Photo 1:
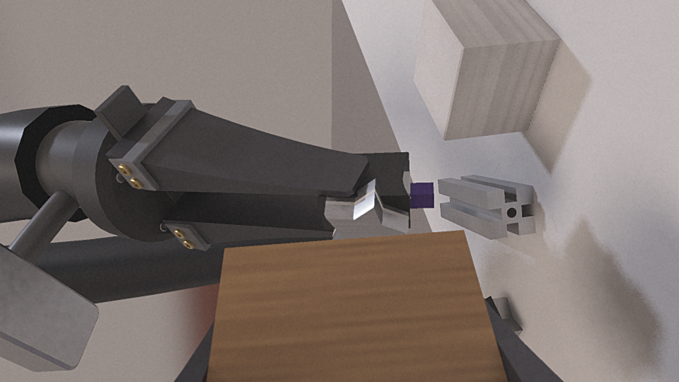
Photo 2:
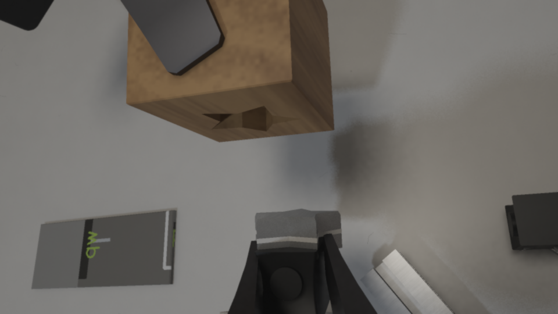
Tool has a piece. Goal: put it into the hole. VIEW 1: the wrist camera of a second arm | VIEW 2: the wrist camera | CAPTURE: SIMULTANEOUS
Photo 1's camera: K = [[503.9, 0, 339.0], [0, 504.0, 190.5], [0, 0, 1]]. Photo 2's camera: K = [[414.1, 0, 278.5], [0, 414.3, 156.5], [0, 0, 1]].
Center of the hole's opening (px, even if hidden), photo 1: (354, 292)
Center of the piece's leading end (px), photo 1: (363, 233)
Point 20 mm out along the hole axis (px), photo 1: (350, 237)
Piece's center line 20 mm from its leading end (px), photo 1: (366, 191)
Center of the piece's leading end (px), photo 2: (293, 213)
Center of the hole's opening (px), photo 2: (249, 120)
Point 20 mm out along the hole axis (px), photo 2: (250, 179)
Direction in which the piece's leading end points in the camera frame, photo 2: [-0.05, -1.00, 0.03]
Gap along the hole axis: 31.7 mm
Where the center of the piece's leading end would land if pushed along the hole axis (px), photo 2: (289, 119)
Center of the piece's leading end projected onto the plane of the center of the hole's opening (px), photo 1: (372, 314)

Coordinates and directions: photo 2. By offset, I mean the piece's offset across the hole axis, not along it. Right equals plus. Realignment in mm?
-13.8 mm

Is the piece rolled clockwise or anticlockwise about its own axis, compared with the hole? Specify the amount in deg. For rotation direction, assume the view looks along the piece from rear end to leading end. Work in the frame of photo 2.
4° clockwise

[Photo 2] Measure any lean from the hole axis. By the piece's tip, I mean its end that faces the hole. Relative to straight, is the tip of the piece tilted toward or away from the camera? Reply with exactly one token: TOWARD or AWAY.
TOWARD

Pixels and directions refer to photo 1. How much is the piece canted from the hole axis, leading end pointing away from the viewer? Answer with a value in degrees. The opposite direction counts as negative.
1

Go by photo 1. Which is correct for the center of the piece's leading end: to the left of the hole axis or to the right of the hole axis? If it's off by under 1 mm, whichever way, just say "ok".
Right
